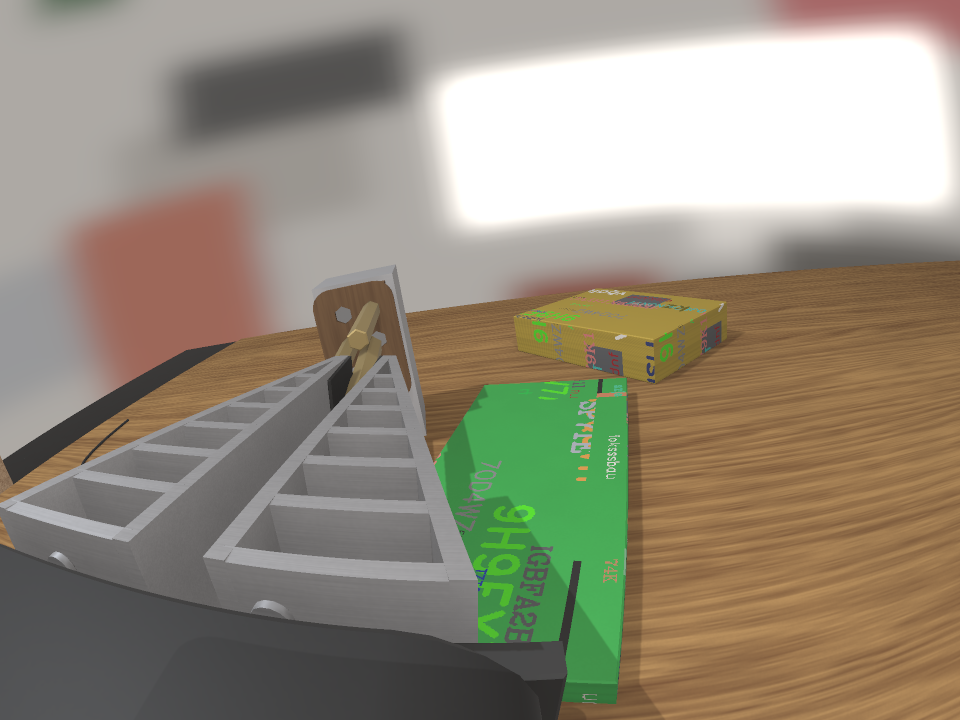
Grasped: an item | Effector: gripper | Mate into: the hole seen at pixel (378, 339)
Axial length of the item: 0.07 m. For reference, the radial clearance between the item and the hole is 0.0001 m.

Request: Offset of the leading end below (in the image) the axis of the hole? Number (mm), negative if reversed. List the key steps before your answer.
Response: Leading end at (372,345), hole at (378,339)
Gap along the axis ≈ 37.3 mm
Pushed straight in, it lands at (379,325)
Its miss has a component of 14.3 px up in the image
Scale that way ≈ 1.92 px/mm
Offset = 14.3 / 1.92 = 7.4 mm
So: -7.4
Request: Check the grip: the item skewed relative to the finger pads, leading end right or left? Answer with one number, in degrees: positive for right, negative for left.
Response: -7
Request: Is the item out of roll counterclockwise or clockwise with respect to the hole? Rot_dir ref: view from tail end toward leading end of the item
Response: Clockwise
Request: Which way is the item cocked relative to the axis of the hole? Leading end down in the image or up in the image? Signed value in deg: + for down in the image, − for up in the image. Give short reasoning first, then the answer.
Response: Leading end at (372,345)
30 mm back along its center line: (365,370)
If it were straight, that would be at (365,367)
The difference has a component of 3.0 px down in the image
At about 2.56 px/mm, that's 3.0 / 2.56 = 1.2 mm
Its tail end leans asin(1.2 / 30) = 2° that way, so its leading end points up in the image
So: -2
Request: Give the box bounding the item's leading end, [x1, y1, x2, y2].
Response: [364, 337, 380, 353]
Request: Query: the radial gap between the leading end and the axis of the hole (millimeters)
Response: 7.5
